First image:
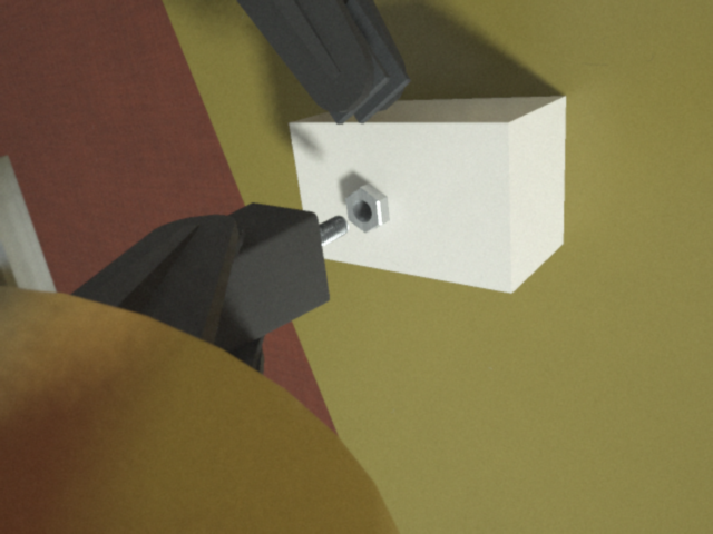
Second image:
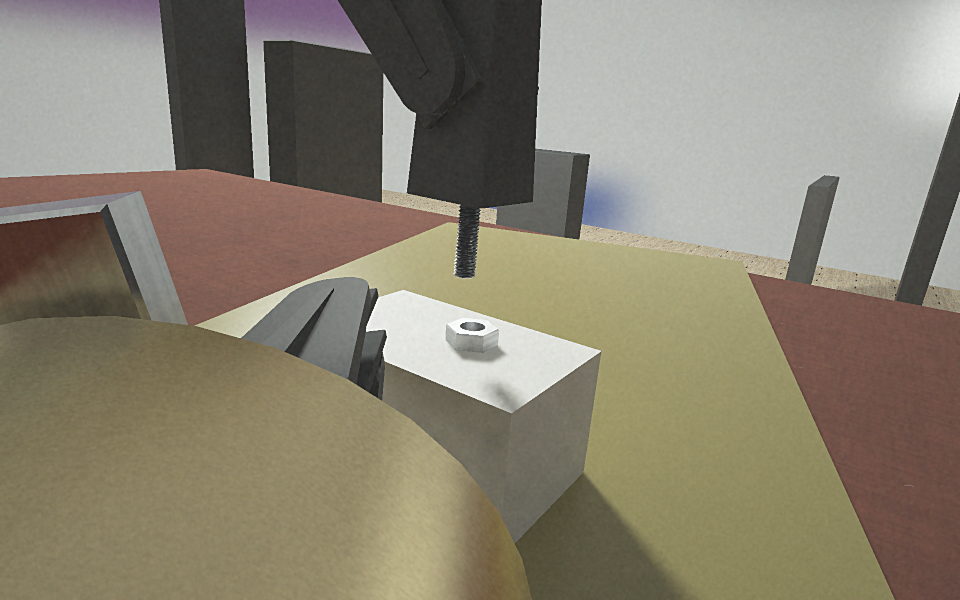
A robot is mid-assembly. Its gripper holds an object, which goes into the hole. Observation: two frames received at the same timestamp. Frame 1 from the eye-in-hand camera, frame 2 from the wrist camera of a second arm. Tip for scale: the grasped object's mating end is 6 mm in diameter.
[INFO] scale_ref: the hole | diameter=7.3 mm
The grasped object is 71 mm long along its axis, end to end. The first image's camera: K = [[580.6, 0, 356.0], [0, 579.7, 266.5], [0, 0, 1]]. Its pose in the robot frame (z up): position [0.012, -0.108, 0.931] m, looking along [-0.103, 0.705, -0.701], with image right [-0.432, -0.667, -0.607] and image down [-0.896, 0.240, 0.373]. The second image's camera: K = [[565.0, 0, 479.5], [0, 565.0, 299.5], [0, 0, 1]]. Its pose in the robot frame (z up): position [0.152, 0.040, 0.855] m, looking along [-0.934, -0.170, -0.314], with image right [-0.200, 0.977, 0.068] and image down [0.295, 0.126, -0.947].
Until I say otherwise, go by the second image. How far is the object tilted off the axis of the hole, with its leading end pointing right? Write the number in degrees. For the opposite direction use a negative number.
-1
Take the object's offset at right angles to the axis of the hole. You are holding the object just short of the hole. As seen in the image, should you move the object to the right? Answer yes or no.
Yes
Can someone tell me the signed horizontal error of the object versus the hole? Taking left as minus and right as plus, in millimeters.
-3 mm
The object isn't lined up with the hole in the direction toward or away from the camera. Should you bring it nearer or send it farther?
Nearer
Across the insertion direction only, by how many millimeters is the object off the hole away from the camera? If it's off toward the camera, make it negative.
+1 mm
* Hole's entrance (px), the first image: (362, 211)
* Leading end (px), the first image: (341, 224)
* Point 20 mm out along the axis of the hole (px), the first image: (319, 233)
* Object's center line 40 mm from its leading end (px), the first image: (234, 280)
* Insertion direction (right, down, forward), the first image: [0.61, -0.37, 0.70]
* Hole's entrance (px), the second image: (472, 326)
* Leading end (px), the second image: (464, 275)
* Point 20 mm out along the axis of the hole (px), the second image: (477, 256)
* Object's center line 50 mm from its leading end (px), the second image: (480, 79)
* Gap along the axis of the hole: 14 mm
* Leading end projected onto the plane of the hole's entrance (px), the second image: (461, 324)
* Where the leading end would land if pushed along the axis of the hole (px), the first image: (370, 209)
